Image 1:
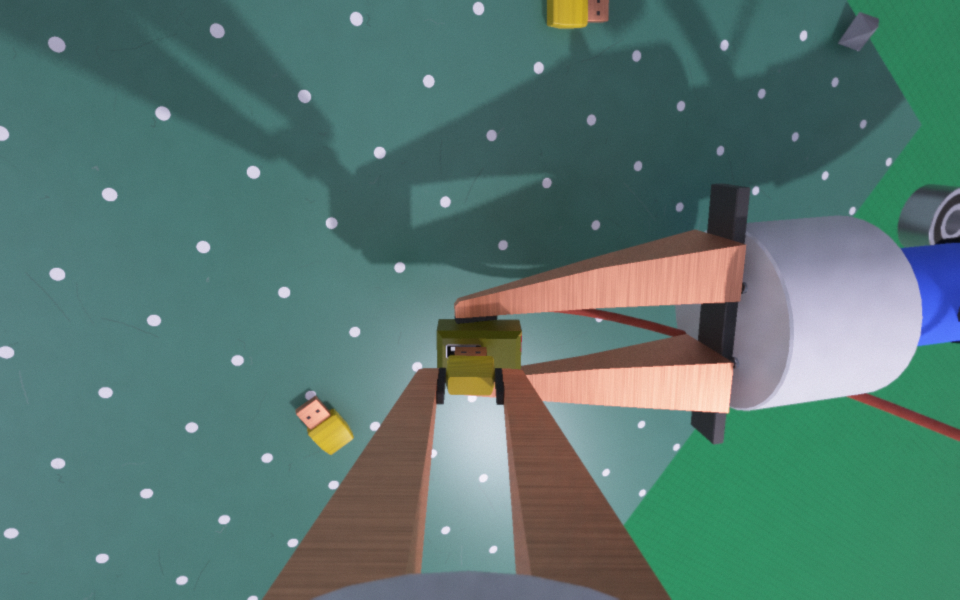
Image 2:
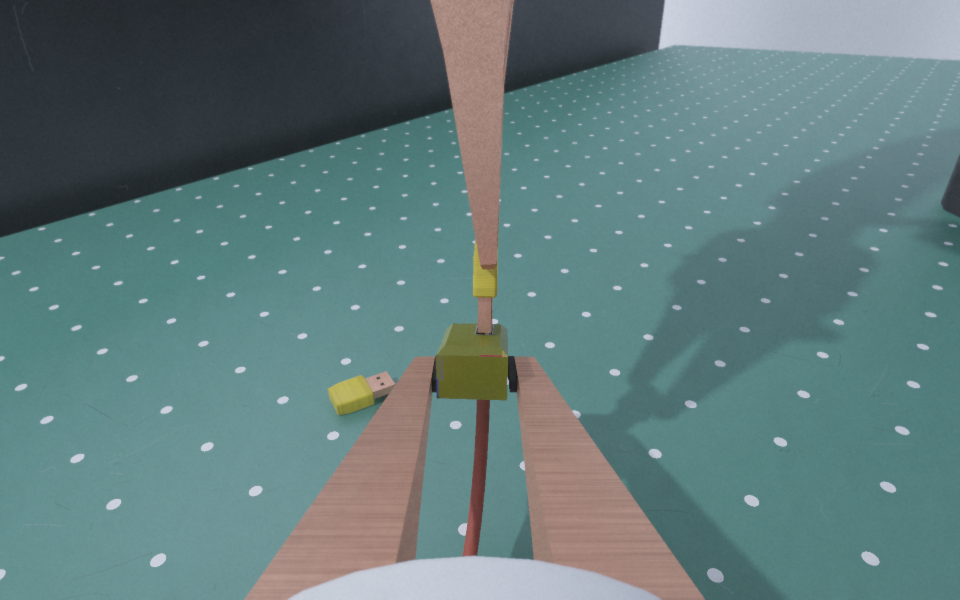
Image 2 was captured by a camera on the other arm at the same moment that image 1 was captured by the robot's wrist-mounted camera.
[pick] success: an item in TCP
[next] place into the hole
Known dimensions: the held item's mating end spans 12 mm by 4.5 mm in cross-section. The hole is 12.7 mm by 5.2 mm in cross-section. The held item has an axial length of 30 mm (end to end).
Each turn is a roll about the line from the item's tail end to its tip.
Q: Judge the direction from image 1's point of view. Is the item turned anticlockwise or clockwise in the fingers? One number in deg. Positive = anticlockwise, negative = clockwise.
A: 0
